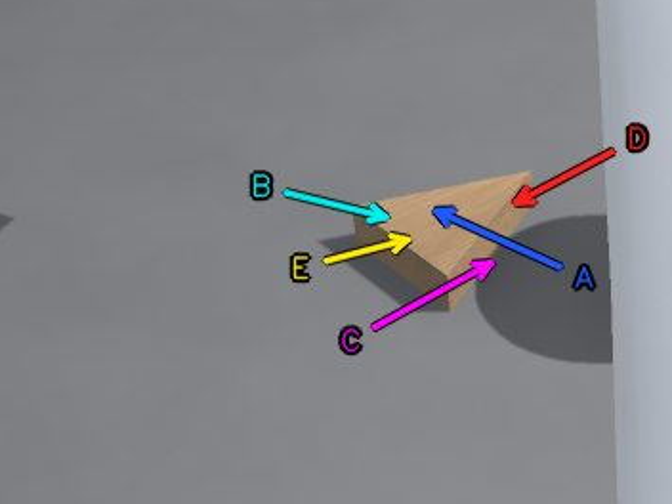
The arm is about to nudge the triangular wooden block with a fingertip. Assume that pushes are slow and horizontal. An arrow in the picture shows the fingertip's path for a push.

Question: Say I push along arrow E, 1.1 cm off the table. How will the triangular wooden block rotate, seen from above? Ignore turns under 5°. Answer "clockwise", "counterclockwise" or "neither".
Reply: neither

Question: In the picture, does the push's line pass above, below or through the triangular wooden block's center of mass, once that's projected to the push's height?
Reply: Through it

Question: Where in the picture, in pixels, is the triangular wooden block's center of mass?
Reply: (445, 234)

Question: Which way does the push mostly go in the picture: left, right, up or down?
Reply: right
